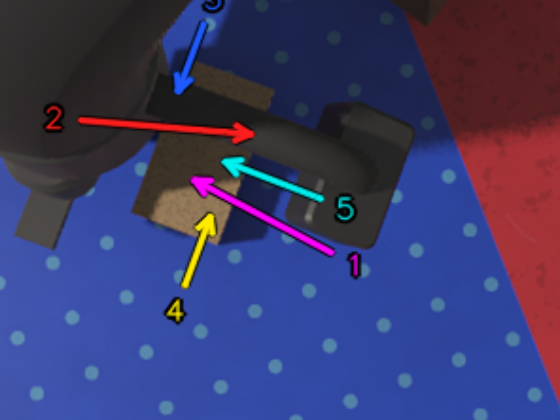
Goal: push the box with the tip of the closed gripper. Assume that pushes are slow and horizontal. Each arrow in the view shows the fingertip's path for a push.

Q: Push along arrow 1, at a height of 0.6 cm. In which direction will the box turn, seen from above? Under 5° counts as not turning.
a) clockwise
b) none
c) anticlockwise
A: a
